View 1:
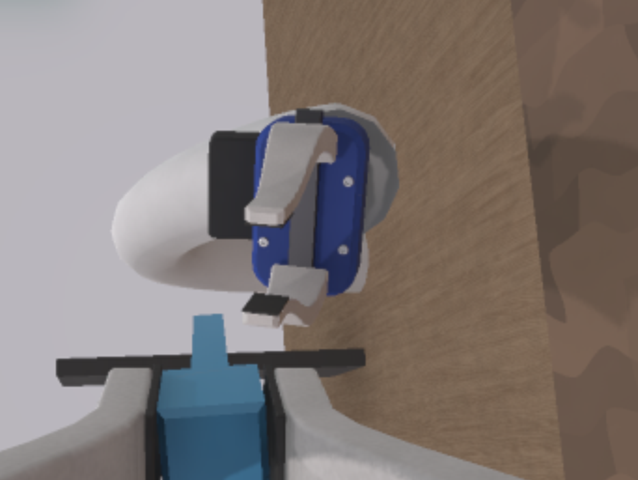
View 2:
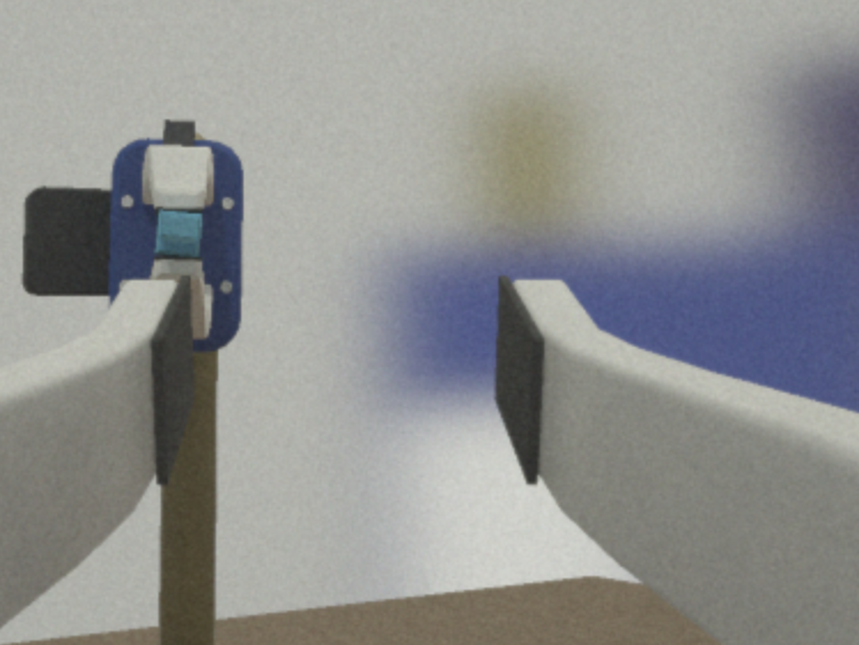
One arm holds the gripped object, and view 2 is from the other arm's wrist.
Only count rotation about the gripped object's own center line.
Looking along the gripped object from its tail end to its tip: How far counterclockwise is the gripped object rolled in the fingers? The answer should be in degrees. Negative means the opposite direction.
4
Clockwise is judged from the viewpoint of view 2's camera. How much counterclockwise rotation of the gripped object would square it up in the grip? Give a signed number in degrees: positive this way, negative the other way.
4
